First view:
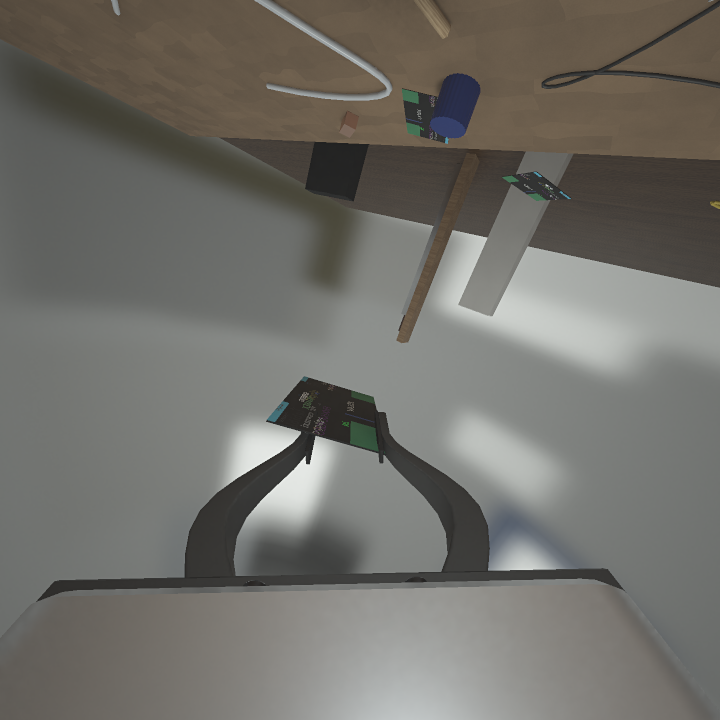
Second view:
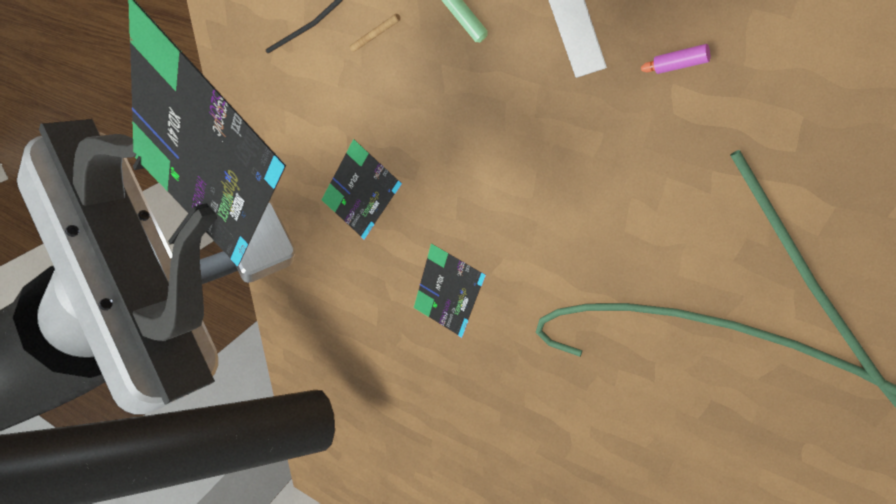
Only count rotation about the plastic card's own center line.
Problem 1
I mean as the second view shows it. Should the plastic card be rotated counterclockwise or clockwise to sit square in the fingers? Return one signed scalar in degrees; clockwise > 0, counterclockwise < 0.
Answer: +17
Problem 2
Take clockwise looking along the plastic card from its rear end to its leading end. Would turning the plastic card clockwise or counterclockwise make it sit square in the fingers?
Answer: counterclockwise
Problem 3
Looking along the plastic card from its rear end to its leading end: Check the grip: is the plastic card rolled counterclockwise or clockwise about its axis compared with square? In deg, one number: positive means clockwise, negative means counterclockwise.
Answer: +17
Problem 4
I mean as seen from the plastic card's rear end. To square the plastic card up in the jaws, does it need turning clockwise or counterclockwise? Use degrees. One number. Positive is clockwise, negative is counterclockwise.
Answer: -17
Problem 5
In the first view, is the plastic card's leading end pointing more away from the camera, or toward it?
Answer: away
